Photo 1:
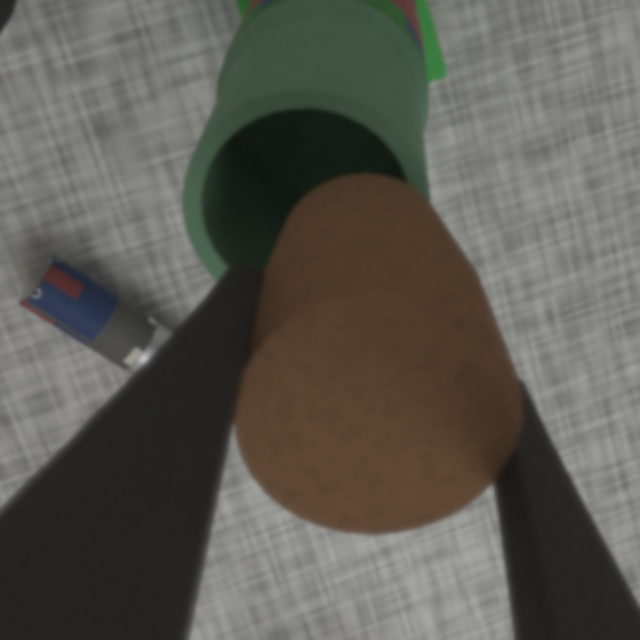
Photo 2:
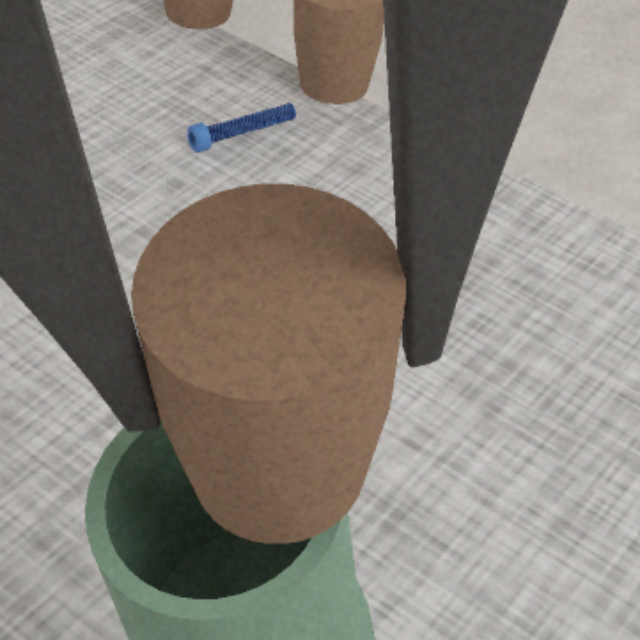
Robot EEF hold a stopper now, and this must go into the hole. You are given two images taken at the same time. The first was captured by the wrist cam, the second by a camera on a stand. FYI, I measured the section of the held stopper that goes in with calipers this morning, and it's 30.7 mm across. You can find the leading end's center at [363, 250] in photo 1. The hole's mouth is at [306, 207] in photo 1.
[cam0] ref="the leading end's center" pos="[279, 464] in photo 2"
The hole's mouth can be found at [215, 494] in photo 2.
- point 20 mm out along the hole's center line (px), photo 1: [296, 268]
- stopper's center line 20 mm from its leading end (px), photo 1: [370, 321]
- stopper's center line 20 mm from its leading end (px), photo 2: [274, 383]
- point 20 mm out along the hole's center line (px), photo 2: [195, 419]
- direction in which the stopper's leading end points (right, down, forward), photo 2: [-0.02, 0.68, 0.73]
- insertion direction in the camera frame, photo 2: [0.05, 0.67, 0.74]
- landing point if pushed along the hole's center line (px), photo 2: [282, 481]
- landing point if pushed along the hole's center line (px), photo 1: [364, 235]
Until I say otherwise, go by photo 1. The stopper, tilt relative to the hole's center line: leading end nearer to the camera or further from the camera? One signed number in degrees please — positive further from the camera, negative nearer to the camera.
-1
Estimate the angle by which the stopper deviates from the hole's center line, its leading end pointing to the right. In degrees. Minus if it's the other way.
-4
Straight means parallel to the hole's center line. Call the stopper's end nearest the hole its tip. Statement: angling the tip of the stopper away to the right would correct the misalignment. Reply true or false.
true
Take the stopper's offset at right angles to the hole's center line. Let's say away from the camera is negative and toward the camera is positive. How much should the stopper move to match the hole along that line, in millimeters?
+3.8 mm
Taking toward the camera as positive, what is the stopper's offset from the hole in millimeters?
-3.8 mm
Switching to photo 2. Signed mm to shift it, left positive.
9.7 mm
